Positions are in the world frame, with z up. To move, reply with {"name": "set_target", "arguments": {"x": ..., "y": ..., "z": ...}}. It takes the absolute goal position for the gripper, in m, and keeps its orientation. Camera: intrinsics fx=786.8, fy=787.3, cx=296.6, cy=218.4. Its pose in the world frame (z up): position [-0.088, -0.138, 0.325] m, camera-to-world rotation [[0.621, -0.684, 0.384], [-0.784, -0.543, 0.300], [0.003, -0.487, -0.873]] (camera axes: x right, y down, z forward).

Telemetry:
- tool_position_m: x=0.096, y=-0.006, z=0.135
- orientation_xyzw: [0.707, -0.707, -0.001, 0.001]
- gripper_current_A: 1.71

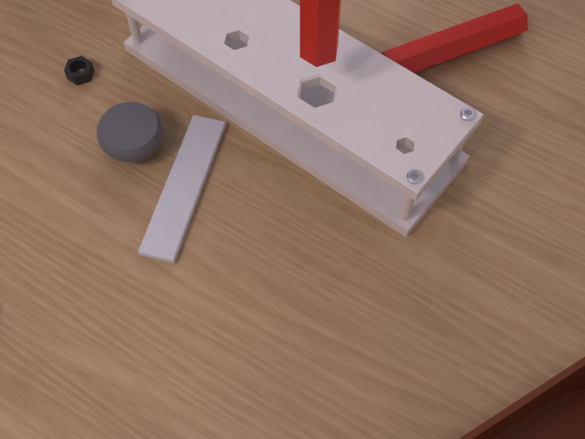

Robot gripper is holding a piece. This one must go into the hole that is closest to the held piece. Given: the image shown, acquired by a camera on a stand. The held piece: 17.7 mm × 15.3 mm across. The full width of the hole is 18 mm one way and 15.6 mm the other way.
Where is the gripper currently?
x=0.096, y=-0.006, z=0.135

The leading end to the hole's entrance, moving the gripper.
{"name": "set_target", "arguments": {"x": 0.096, "y": -0.006, "z": 0.109}}

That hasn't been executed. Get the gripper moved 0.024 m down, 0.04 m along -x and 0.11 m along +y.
{"name": "set_target", "arguments": {"x": 0.056, "y": 0.104, "z": 0.111}}
